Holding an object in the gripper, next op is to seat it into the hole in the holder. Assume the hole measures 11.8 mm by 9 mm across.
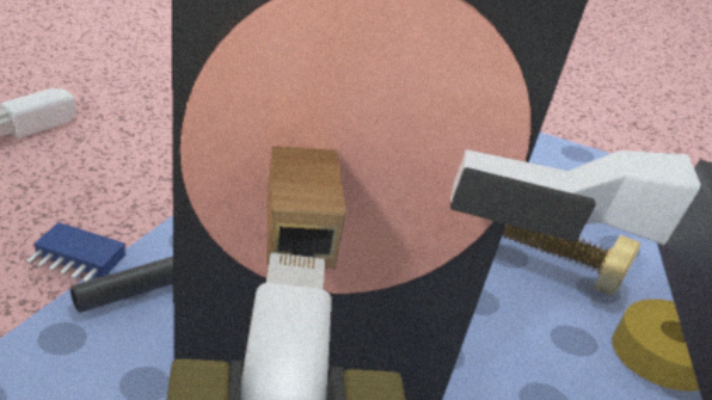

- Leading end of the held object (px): [296, 267]
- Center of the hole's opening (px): [305, 240]
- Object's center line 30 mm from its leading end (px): [285, 364]
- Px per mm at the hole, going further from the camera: 3.7
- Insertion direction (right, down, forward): [0.04, -0.67, 0.74]
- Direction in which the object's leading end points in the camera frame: [0.13, -0.67, 0.73]
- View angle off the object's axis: 37 degrees
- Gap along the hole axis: 5 mm
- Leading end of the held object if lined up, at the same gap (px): [305, 253]
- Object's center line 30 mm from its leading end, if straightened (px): [300, 364]
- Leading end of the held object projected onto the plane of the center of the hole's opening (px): [295, 254]
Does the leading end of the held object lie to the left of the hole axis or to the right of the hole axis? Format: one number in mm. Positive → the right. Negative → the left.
-2
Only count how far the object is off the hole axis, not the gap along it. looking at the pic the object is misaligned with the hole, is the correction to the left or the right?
to the right
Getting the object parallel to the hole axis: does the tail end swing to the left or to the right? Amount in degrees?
Right, 5 degrees
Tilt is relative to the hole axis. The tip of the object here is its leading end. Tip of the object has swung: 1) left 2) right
2
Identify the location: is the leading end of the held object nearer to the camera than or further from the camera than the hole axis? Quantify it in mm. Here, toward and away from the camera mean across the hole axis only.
Further, 4 mm
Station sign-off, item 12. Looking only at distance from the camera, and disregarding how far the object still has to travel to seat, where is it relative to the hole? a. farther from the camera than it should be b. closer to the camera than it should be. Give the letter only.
a
